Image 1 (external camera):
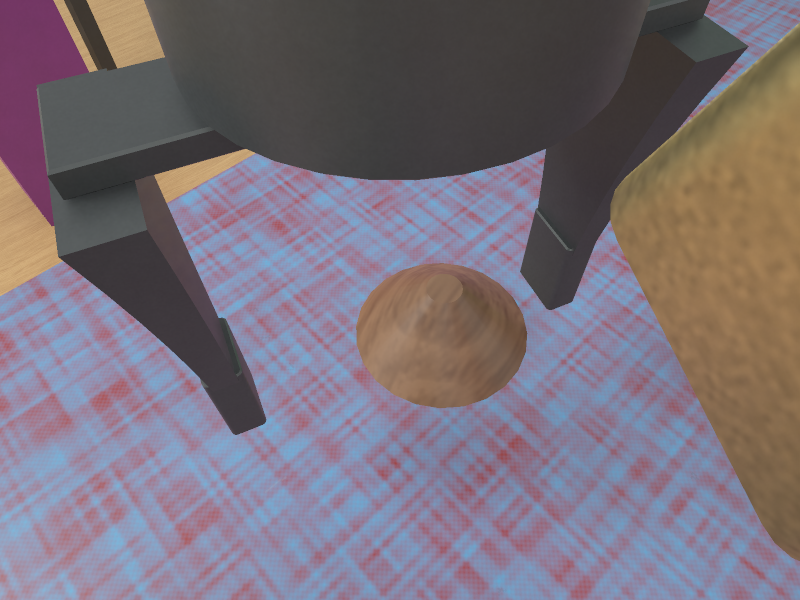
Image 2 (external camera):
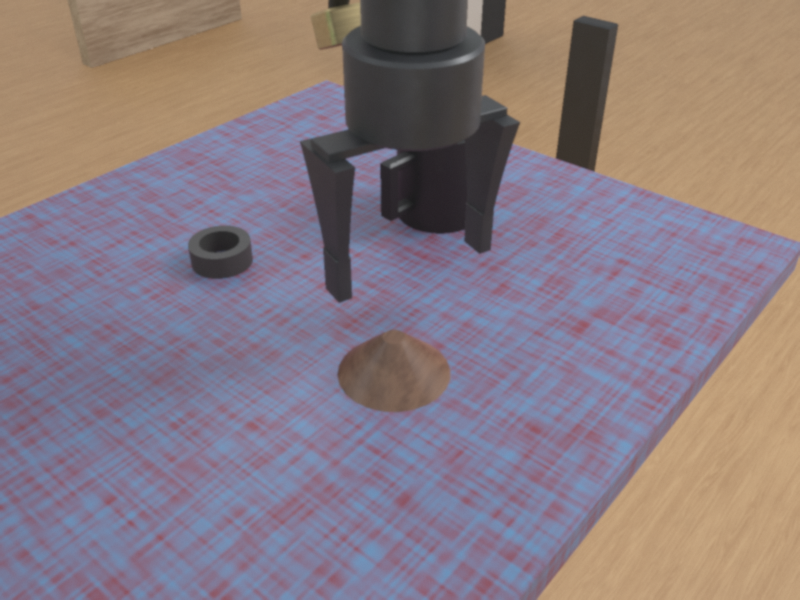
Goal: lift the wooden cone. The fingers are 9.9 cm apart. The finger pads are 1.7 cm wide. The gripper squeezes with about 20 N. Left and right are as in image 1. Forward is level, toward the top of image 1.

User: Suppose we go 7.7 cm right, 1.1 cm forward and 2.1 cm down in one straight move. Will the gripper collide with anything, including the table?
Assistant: No
